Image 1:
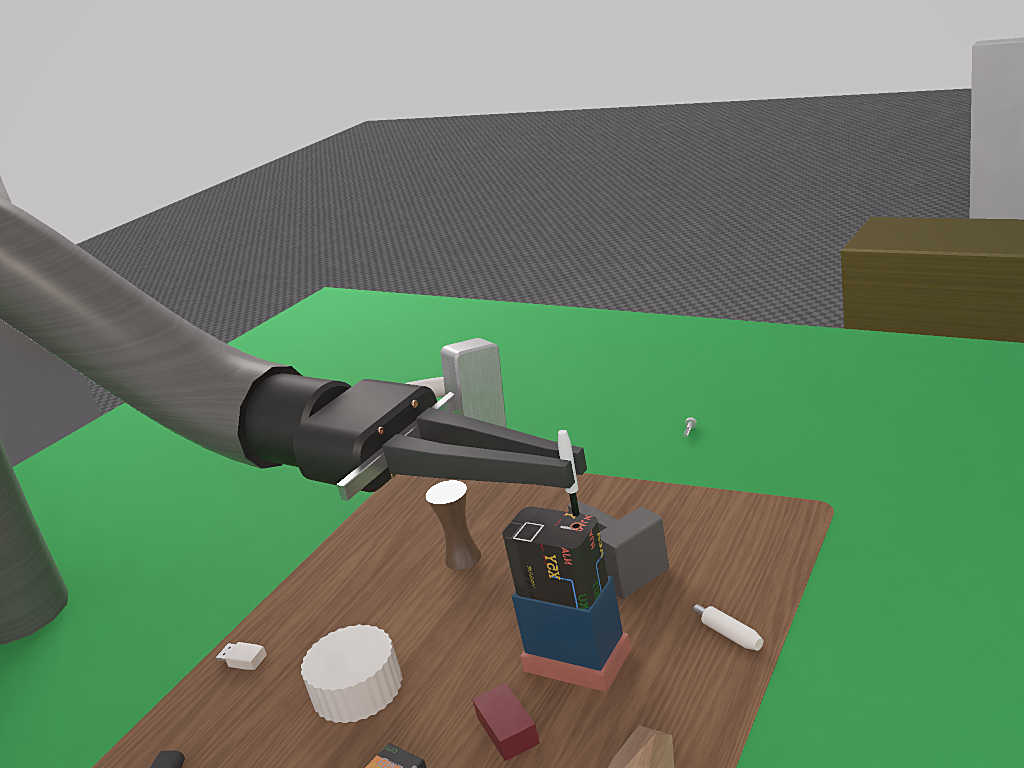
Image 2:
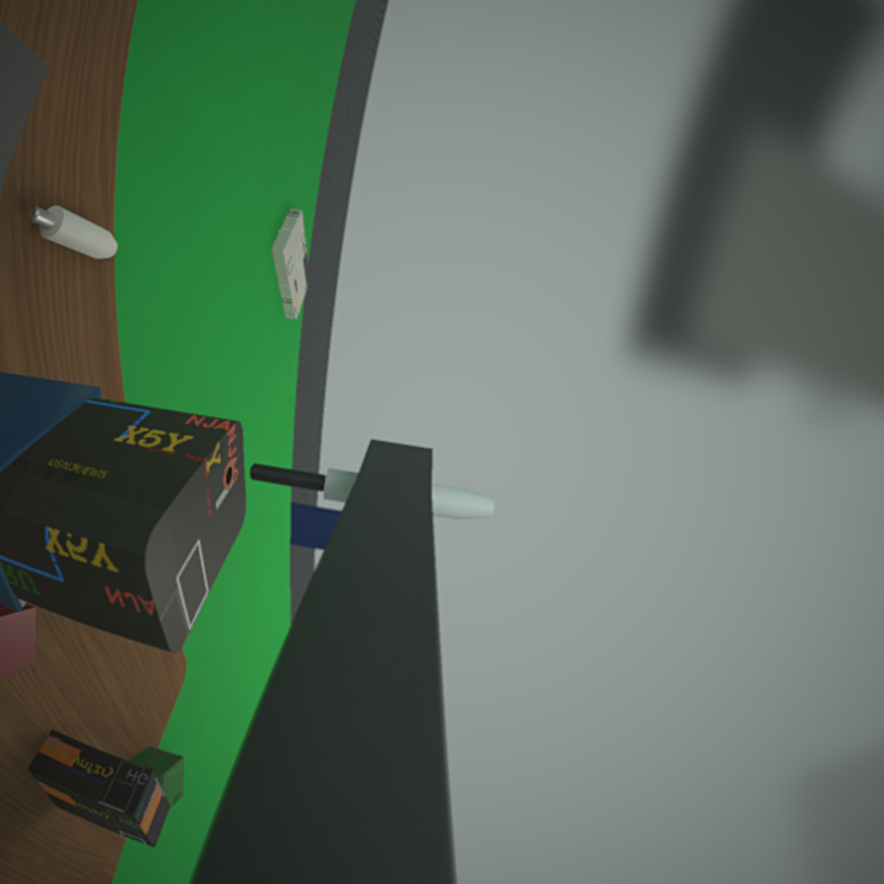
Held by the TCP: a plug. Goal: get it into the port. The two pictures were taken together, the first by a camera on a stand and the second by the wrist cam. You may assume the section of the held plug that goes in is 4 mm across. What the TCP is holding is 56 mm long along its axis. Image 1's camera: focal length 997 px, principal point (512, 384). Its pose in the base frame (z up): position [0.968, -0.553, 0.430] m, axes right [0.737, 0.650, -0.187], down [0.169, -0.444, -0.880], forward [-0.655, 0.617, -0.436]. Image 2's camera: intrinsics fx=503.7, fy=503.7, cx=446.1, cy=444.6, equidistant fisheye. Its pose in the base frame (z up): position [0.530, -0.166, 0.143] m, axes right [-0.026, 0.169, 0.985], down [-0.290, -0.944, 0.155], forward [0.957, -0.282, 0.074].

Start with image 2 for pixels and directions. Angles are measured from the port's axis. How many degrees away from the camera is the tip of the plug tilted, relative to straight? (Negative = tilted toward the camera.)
-2°

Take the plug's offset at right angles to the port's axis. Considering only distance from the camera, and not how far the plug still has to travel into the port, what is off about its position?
It is too close to the camera

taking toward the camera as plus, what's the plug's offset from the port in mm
+1 mm

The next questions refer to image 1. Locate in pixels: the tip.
(576, 515)

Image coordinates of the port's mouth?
(576, 526)

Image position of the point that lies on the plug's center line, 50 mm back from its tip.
(564, 441)

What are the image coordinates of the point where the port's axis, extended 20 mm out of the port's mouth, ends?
(570, 497)

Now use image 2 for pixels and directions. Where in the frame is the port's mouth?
(228, 475)

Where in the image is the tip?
(251, 471)

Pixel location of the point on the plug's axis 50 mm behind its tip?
(464, 504)

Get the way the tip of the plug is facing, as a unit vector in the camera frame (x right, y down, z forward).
[-0.98, -0.15, -0.11]

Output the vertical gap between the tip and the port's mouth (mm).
6 mm

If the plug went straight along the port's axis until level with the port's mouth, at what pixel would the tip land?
(228, 467)

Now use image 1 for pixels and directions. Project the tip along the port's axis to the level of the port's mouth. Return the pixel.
(577, 523)

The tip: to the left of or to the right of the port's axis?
Right

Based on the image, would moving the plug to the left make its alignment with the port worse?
No
